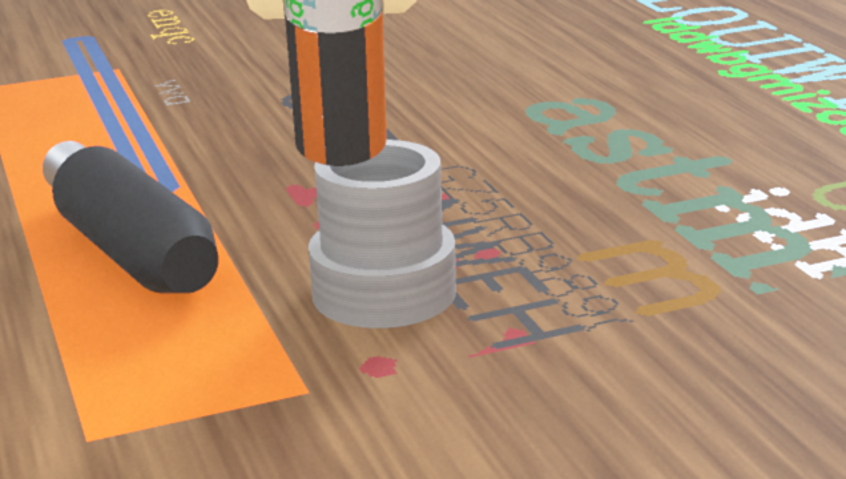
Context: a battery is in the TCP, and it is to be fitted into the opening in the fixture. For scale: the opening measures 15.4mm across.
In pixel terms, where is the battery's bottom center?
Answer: [341, 142]
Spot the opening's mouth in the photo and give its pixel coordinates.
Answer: [377, 162]
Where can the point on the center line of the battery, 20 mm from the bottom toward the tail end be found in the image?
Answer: [334, 27]
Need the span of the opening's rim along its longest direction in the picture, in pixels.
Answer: 95 px
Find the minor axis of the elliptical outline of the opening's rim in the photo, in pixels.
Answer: 36 px
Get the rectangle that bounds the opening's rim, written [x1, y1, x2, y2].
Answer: [329, 145, 425, 181]
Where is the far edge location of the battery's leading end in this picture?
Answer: [340, 117]
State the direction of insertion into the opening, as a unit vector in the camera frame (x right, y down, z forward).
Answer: [0.02, 0.88, 0.48]
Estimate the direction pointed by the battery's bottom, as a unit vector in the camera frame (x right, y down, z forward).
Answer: [0.00, 0.76, 0.65]
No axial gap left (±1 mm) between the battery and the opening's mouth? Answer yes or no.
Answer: no
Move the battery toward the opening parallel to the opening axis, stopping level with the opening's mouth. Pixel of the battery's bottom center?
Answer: [343, 172]
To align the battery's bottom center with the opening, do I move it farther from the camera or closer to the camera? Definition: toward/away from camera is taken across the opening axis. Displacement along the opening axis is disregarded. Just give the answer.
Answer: farther
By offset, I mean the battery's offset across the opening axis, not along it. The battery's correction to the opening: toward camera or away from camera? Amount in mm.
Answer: Away from camera, 3.2 mm.
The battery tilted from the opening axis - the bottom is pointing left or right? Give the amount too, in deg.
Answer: left, 1°
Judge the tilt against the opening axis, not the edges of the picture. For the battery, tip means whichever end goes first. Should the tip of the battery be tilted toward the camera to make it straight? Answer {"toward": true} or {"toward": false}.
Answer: {"toward": true}
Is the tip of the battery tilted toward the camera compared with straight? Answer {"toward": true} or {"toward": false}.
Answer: {"toward": false}
